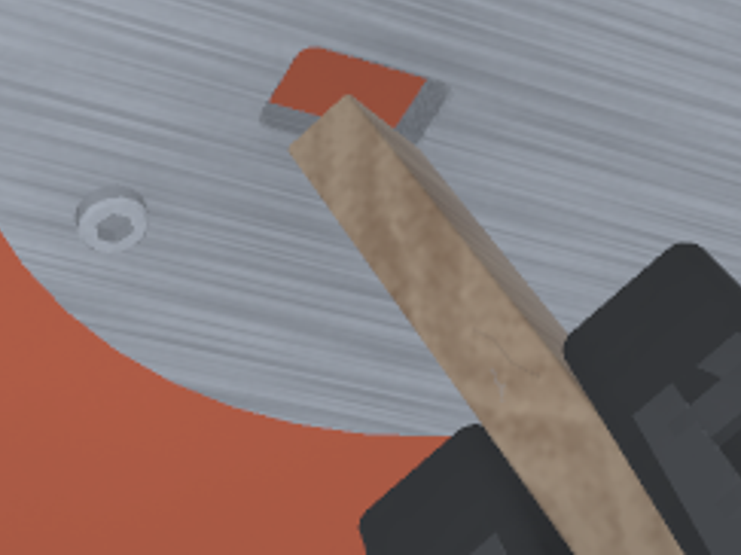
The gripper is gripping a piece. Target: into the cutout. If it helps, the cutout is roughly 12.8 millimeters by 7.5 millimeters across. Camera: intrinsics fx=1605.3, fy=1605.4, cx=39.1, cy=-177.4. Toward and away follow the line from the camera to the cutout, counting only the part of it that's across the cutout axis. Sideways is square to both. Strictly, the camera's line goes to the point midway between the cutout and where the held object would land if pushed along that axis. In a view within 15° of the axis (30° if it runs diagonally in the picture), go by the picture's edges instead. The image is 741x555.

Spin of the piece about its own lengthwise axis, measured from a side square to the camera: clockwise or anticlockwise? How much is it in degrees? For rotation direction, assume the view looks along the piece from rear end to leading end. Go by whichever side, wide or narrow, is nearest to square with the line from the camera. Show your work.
Across its leading end, its midline runs from [325, 178] to [386, 123]
Square to the camera, that would run from [322, 175] to [389, 126]
So it's rolled about 10° anticlockwise
Final answer: Anticlockwise, 10°
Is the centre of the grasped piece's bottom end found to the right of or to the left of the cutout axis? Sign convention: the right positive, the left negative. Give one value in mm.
-1.4
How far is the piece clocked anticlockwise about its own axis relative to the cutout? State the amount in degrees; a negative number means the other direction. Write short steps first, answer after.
Across its leading end, its midline runs from [325, 178] to [386, 123]
Matched to the cutout, that would run from [336, 182] to [375, 119]
So it's rolled about 24° clockwise
Final answer: -24
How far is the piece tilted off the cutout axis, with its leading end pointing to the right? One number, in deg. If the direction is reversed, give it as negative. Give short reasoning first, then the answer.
Leading end at [355, 150]
30 mm back along its center line: [628, 509]
If it were straight, that would be at [524, 509]
The difference has a component of 94.6 px to the right
At about 17.99 px/mm, that's 94.6 / 17.99 = 5.3 mm
Its rear end leans asin(5.3 / 30) = 10° that way, so its leading end points to the left
Final answer: -10
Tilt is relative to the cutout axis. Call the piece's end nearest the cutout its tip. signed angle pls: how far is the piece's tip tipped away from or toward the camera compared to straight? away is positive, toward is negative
-10°
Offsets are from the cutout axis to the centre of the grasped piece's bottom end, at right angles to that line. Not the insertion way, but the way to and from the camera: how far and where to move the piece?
1.2 mm closer to the camera
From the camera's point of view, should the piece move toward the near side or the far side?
Toward the near side.
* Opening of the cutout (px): [356, 106]
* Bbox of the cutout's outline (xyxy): [256, 44, 455, 165]
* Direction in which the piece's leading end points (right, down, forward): [-0.36, -0.52, 0.77]
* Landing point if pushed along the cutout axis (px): [344, 126]
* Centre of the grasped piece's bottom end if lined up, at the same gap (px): [368, 131]
